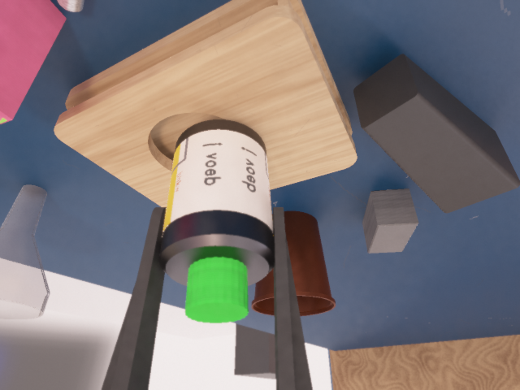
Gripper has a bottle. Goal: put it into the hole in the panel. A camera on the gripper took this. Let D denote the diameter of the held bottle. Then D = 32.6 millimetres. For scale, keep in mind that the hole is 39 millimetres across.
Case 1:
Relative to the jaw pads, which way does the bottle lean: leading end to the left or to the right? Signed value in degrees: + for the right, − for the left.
-3

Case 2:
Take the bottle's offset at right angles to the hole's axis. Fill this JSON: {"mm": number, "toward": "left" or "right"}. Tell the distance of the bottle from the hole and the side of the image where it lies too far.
{"mm": 7.4, "toward": "right"}

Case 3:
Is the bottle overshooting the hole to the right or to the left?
right

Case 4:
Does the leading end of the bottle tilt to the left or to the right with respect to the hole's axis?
left

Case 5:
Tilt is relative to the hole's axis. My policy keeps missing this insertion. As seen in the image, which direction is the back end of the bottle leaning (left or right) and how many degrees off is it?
Right, 2 degrees

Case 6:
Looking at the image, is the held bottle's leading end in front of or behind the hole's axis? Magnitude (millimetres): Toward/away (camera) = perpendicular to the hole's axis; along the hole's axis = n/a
in front, 5.0 mm

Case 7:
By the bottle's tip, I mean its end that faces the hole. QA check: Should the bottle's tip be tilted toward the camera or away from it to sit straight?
The tip should be tilted 6° toward the camera.

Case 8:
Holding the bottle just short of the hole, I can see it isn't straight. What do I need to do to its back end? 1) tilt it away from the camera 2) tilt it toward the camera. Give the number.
1

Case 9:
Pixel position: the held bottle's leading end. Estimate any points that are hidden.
[221, 150]

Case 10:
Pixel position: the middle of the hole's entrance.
[201, 150]

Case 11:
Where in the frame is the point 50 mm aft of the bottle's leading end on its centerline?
[217, 280]

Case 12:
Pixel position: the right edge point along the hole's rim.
[252, 156]

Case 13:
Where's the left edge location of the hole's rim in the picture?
[148, 144]

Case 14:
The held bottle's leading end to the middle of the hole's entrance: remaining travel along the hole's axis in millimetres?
3.1 mm

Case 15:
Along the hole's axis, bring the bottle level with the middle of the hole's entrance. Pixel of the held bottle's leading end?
[221, 144]

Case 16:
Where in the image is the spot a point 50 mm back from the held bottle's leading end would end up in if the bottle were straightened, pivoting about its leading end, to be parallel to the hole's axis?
[210, 286]
